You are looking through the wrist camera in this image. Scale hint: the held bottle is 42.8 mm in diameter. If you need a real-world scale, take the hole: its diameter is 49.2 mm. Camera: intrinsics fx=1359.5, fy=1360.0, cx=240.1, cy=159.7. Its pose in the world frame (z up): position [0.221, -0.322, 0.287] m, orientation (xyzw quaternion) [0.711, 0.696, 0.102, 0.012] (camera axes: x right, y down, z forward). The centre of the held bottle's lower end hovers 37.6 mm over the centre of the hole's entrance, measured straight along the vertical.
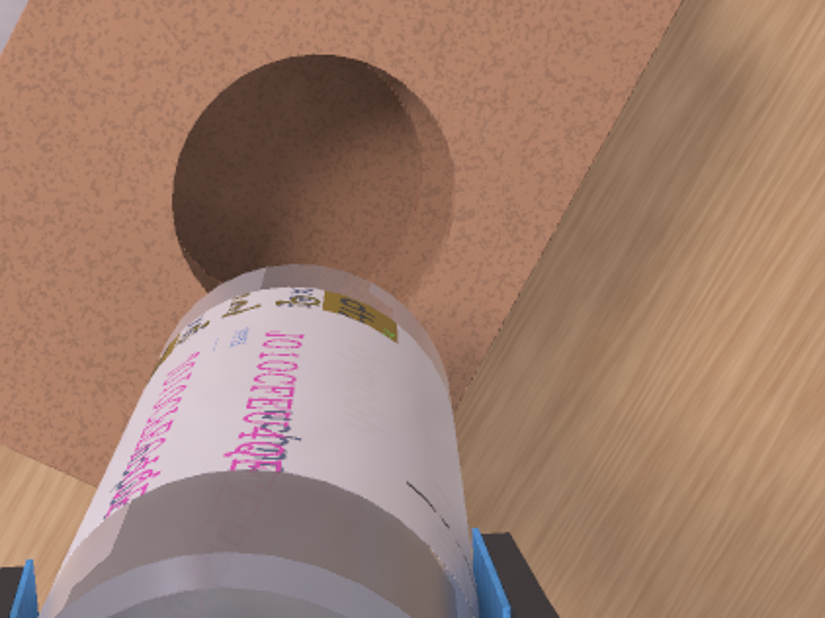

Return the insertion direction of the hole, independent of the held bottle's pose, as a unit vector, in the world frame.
[0.00, 0.00, -1.00]
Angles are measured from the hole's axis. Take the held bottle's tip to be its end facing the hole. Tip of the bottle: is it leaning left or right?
Right.
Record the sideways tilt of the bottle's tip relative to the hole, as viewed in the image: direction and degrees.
Right, 13°
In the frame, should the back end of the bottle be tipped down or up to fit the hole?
up
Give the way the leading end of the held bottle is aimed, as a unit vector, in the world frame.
[-0.04, 0.23, -0.97]
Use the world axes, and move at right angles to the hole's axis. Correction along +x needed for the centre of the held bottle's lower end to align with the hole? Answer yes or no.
no
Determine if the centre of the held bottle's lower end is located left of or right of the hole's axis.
left
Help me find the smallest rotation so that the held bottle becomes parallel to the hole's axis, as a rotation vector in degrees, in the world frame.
[-13, -2, 0]
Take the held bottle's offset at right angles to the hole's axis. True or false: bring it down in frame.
False
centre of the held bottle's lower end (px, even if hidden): [301, 402]
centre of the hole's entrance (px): [315, 198]
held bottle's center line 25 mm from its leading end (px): [290, 476]
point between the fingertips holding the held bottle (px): [257, 611]
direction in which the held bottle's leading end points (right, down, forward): [0.10, -0.20, 0.97]
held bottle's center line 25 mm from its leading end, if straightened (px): [334, 468]
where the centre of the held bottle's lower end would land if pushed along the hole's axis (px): [263, 329]
